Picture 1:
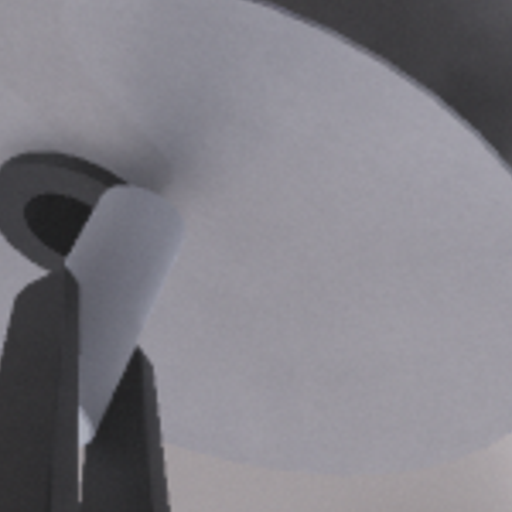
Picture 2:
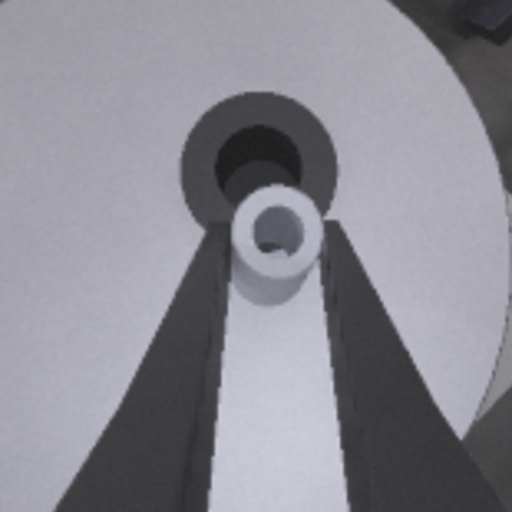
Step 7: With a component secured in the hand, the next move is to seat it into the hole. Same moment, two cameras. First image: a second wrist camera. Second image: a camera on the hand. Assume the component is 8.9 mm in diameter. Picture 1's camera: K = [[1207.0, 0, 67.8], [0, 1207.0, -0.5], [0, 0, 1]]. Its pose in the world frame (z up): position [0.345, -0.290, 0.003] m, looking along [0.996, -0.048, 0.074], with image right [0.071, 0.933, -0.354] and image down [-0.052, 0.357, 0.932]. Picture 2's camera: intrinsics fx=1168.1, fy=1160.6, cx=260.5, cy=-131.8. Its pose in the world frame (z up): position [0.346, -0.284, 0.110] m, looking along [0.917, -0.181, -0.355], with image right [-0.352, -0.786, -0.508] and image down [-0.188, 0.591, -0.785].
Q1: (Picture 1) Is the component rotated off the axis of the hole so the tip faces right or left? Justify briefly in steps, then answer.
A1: Tip at (142, 219)
10 mm back along its center line: (101, 300)
If it were straight, that would be at (105, 304)
The difference has a component of 6.0 px left
At about 11.34 px/mm, that's 6.0 / 11.34 = 0.5 mm
Its rear end leans asin(0.5 / 10) = 3° that way, so its tip points right
Answer: right

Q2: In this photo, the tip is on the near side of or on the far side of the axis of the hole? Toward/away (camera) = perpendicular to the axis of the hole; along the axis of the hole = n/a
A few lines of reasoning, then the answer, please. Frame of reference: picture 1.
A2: Tip at (142, 219), hole at (70, 228)
Gap along the axis ≈ 1.9 mm
Pushed straight in, it lands at (149, 204)
Its miss has a component of 55.7 px to the near side
Scale that way ≈ 5.85 px/mm
Offset = 55.7 / 5.85 = 9.5 mm
Answer: near side

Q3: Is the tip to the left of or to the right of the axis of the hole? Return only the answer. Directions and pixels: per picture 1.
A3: right
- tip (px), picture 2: (267, 265)
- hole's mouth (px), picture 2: (258, 168)
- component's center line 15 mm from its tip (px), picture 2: (274, 244)
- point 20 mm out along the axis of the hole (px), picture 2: (255, 129)
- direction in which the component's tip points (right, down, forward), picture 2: [-0.04, 0.45, 0.89]
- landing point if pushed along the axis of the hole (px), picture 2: (267, 267)
